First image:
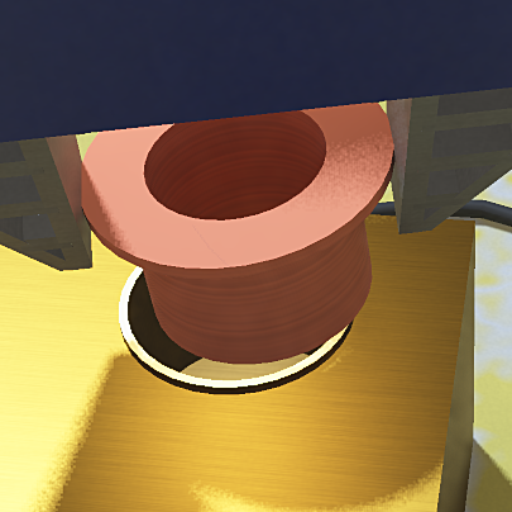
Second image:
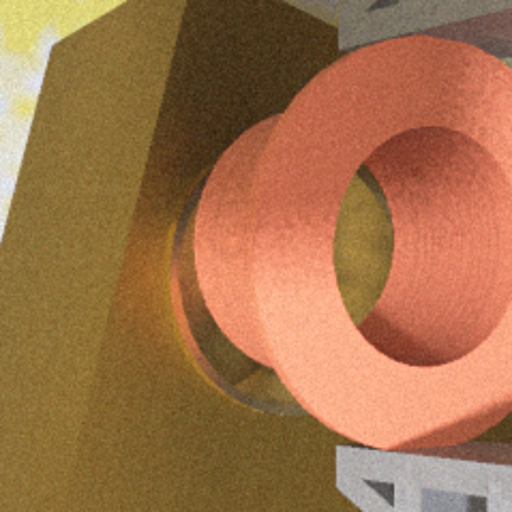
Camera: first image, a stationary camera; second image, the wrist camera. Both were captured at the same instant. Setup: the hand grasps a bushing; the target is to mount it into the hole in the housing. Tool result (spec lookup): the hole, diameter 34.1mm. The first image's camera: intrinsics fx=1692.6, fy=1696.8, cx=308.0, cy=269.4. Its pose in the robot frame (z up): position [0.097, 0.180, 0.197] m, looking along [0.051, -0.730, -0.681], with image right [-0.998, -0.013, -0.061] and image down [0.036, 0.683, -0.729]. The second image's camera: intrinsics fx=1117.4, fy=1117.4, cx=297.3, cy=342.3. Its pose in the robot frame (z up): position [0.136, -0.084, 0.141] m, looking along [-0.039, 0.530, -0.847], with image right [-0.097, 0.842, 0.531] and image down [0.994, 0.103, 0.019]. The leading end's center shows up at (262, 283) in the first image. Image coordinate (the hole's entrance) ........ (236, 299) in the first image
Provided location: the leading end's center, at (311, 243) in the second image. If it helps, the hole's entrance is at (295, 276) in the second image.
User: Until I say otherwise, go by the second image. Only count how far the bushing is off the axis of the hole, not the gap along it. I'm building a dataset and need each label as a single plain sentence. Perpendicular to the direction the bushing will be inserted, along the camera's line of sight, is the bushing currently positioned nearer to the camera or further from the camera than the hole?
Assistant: It is positioned further from the camera.
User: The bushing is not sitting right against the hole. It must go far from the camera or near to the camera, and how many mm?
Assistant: Near to the camera, by 0.8 mm.
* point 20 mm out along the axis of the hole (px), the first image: (224, 201)
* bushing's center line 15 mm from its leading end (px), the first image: (246, 210)
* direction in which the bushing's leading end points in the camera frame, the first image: [0.14, 0.72, 0.68]
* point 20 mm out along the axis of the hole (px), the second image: (387, 270)
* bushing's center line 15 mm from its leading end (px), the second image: (379, 246)
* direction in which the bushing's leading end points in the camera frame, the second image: [-0.53, -0.10, 0.85]
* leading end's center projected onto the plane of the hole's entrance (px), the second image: (298, 244)
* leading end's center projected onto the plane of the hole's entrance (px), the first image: (263, 298)
